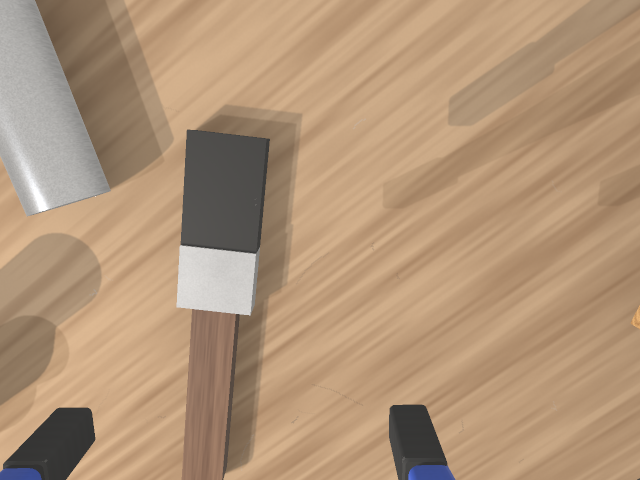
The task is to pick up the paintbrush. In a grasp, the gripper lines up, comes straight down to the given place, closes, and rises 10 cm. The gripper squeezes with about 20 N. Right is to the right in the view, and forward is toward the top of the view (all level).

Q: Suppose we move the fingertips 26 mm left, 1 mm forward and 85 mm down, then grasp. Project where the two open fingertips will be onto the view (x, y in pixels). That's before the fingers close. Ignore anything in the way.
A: [127, 300] and [297, 298]

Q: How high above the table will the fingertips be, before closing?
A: 9 mm

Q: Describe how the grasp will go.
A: It's held firmly, and lifts cleanly.
